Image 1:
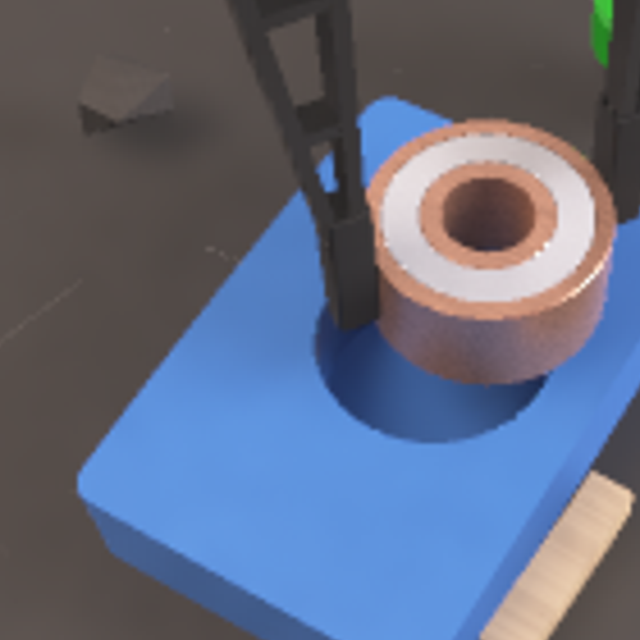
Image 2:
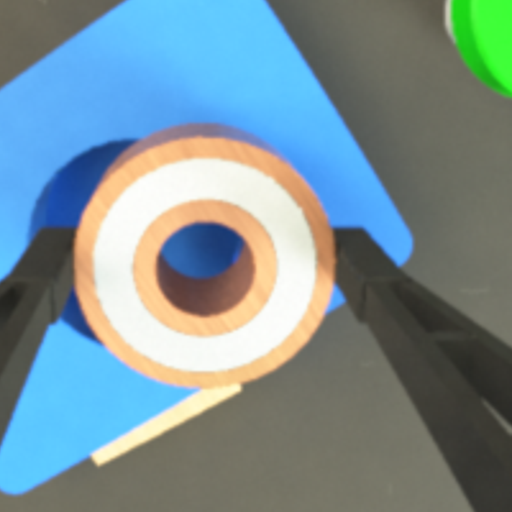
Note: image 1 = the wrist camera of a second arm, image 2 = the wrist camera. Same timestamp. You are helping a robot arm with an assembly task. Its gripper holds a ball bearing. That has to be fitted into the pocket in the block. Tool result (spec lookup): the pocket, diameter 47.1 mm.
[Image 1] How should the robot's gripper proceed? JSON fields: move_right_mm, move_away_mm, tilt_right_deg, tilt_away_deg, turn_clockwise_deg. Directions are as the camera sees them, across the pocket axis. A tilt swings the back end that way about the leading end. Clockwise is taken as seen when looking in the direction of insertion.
{"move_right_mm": -10.2, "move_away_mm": -9.5, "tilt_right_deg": 0, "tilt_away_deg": 0, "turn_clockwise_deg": 0}
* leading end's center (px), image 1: [486, 284]
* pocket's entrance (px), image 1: [434, 338]
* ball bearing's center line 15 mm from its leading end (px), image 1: [487, 238]
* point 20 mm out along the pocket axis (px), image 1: [432, 279]
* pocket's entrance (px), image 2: [137, 249]
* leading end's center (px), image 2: [201, 236]
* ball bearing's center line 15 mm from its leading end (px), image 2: [204, 257]
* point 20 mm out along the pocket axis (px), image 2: [132, 279]
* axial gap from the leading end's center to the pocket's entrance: 4.9 mm
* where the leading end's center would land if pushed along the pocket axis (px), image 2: [201, 230]
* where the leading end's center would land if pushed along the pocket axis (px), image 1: [486, 298]
